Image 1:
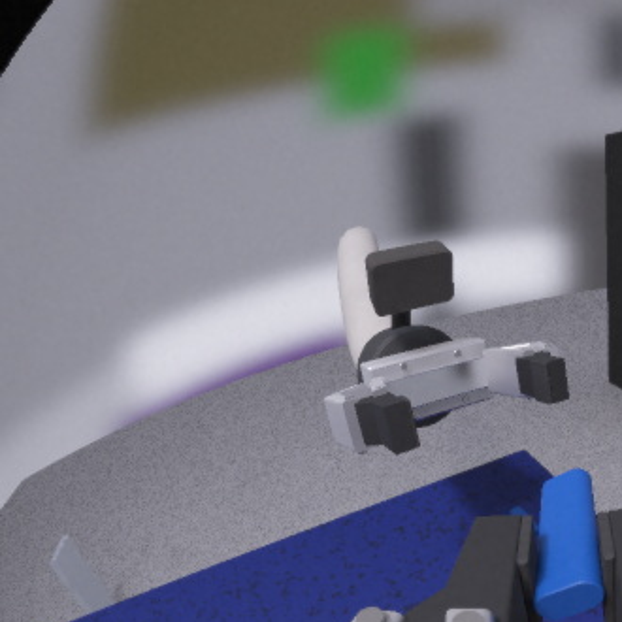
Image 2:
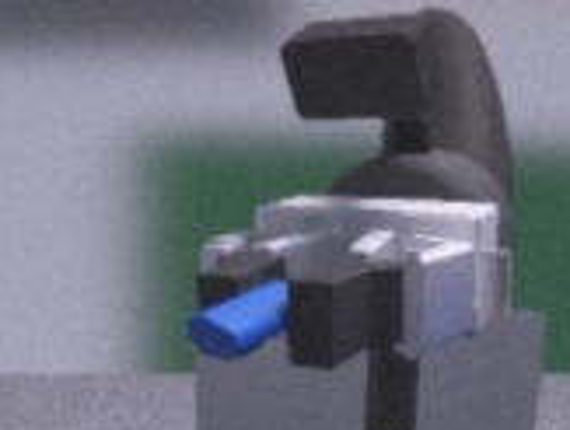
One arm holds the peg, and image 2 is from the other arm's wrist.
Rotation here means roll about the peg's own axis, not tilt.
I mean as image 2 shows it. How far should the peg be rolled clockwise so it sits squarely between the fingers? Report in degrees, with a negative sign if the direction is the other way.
-23.8

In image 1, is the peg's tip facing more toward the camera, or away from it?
away

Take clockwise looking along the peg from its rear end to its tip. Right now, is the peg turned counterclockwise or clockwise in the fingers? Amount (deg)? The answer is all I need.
counterclockwise, 23.8°

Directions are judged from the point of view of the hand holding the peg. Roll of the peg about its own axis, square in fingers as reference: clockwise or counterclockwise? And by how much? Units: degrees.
counterclockwise, 23.8°
